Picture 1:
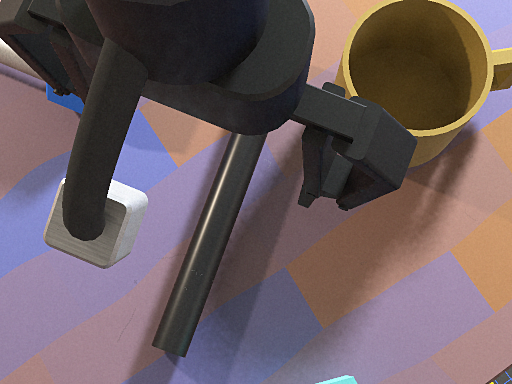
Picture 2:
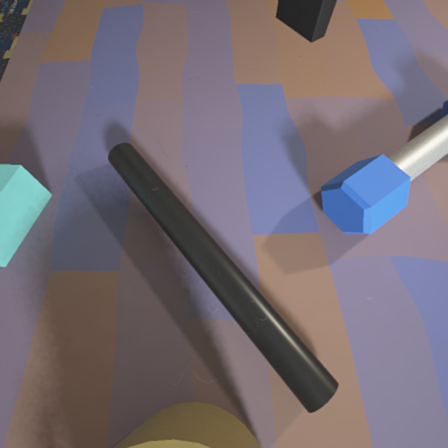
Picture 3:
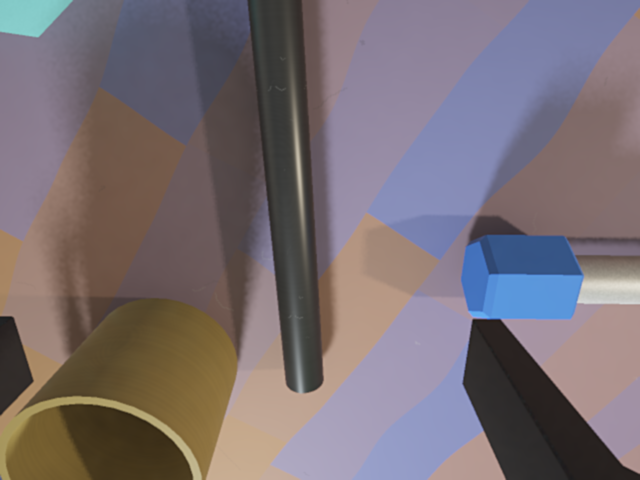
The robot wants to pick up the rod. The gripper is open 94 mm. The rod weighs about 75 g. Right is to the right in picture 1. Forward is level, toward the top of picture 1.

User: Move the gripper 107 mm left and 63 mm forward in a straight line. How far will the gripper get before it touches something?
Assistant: All the way
